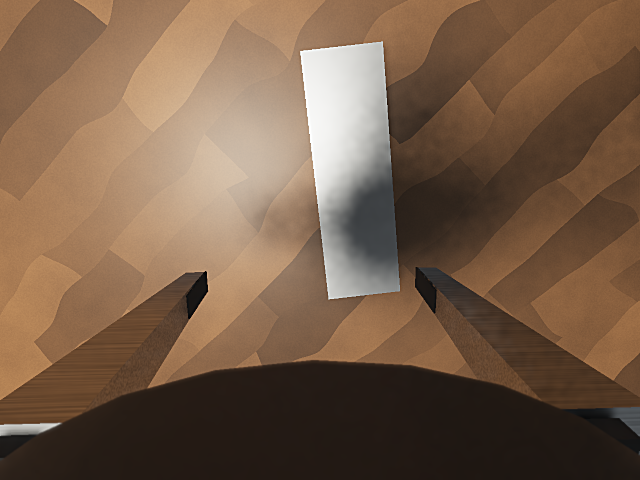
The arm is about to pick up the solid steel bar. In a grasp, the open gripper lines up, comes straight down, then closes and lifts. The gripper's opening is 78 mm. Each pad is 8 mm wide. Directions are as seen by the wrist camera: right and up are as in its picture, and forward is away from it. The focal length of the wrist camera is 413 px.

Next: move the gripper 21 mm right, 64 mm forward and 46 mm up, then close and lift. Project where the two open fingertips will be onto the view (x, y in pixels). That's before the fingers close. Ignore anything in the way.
(279, 181) and (426, 179)

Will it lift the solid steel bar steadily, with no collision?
No.

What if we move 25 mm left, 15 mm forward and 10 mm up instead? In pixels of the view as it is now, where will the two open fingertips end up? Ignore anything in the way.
(155, 252) and (345, 248)

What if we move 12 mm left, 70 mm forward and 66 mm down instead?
(221, 389) and (364, 385)

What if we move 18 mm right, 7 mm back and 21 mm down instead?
(252, 341) and (469, 335)
